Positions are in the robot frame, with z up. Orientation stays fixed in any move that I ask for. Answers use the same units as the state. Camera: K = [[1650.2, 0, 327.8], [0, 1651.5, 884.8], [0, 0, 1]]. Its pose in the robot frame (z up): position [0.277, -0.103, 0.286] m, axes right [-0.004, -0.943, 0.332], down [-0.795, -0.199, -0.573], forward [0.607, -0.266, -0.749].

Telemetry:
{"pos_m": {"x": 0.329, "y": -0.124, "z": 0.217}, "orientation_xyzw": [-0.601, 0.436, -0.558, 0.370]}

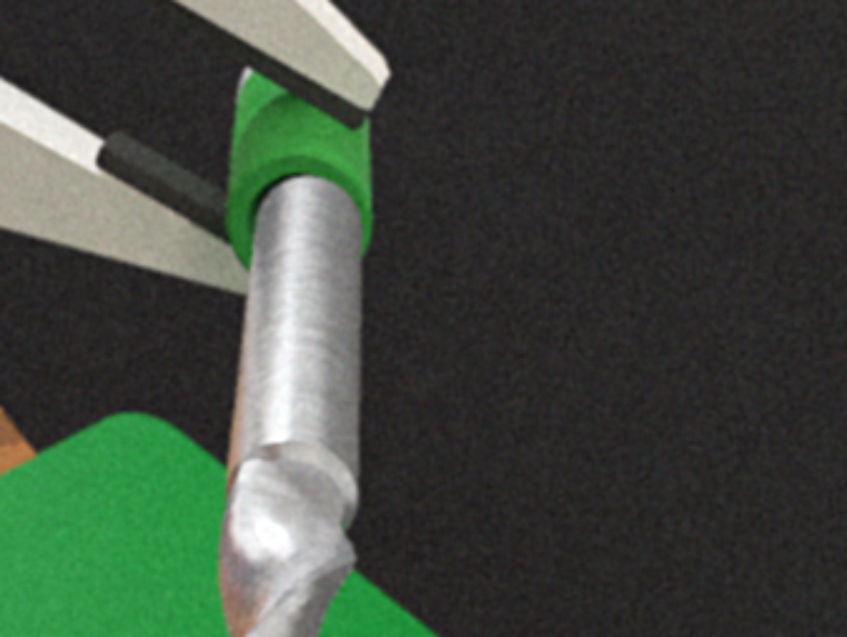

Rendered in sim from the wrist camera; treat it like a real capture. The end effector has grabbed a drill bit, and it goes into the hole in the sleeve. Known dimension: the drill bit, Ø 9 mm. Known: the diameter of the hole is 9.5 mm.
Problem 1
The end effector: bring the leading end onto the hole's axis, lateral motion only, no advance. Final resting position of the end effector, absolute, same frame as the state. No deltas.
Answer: {"x": 0.328, "y": -0.124, "z": 0.212}
